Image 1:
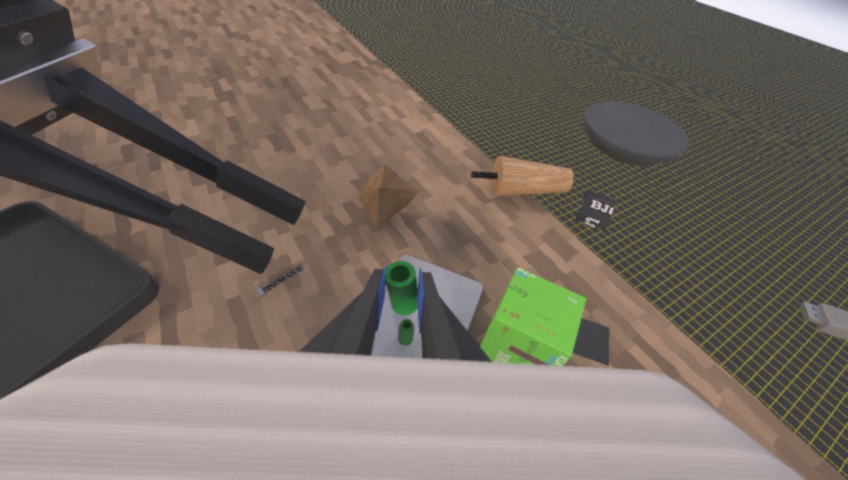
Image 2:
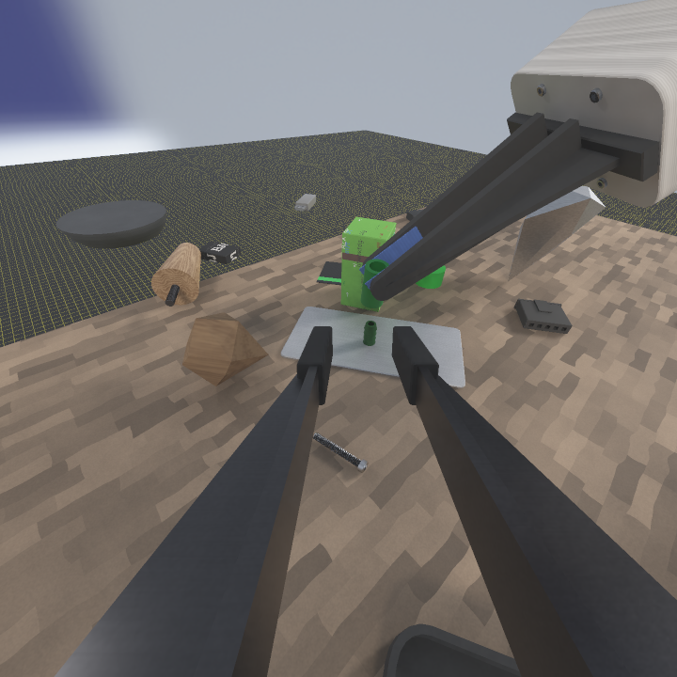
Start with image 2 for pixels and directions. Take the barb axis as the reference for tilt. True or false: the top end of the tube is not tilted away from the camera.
True
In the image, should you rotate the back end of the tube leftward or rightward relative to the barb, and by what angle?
Leftward, 3°
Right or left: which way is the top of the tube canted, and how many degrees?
Right, 3 degrees
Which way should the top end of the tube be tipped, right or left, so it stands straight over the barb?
It should be tipped left.
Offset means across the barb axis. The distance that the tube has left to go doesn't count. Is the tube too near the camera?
Yes
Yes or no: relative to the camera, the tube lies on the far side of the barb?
No
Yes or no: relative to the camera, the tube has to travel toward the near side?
No
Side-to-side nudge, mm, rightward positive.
1.0 mm
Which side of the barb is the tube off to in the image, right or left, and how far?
Left, 1.0 mm
